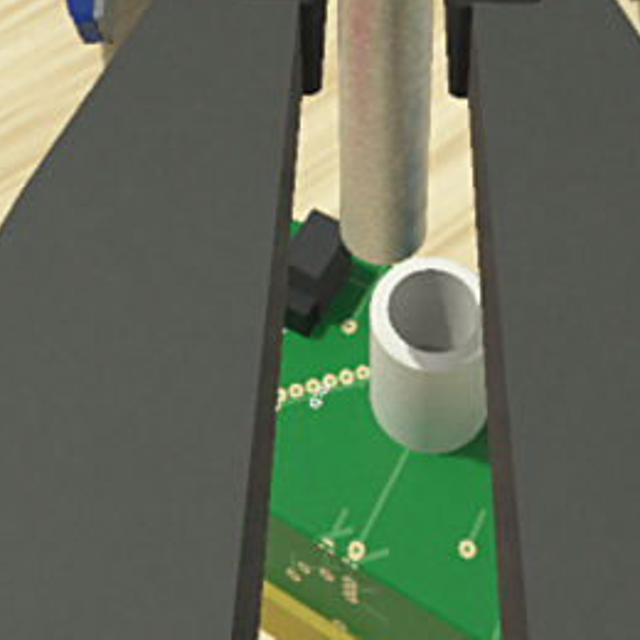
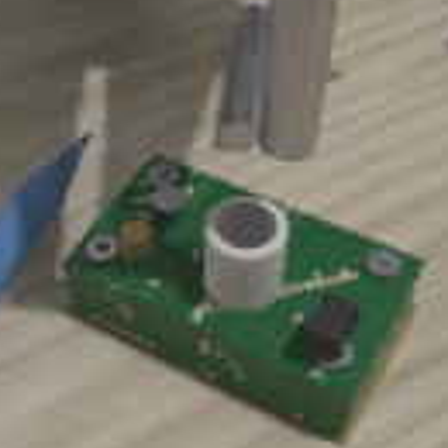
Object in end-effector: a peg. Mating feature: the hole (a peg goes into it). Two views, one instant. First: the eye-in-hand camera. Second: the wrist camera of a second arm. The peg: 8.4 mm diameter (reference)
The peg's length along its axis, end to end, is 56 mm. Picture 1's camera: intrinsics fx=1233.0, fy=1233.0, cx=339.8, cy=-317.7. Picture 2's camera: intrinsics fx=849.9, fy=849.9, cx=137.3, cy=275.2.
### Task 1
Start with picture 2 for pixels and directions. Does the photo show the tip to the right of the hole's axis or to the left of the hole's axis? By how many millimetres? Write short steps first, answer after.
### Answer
Tip at (287, 140), hole at (246, 225)
Gap along the axis ≈ 15.7 mm
Pushed straight in, it lands at (279, 213)
Its miss has a component of 32.4 px to the right
Scale that way ≈ 6.45 px/mm
Offset = 32.4 / 6.45 = 5.0 mm
So: Right, 5.0 mm

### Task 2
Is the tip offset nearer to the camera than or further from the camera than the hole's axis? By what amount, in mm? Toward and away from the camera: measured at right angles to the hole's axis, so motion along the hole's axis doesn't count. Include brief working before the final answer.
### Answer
Picture 2: tip at (287, 140), hole at (246, 225)
Picture 1: tip at (383, 227), hole at (433, 309)
Let g be the gap along the axis, d the offset away from picture 2's camera, and s the offset to the right in picture 2
s ≈ 5.0 mm
In picture 2 it looks 12.3 mm out along the axis: 0.65 g + 0.76 d - 0.02 s = 12.3
In picture 1 it looks 6.7 mm out along the axis: 0.58 g - 0.82 d + 0.01 s = 6.7
Solving: g = 15.6 mm, d = 2.9 mm
So: Further, 2.9 mm
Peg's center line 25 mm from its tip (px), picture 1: (385, 32)
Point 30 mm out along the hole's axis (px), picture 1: (441, 100)
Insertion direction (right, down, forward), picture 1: [0.01, 0.88, 0.47]
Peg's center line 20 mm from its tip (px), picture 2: (300, 23)
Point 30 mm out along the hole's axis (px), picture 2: (256, 72)
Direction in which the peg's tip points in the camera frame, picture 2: [0.06, 0.60, 0.80]
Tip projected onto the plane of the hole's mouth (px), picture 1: (382, 330)

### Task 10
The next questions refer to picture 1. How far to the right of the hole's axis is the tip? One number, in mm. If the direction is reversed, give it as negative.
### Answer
-5.1

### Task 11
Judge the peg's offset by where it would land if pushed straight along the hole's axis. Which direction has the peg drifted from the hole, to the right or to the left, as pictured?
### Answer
It has drifted to the left.
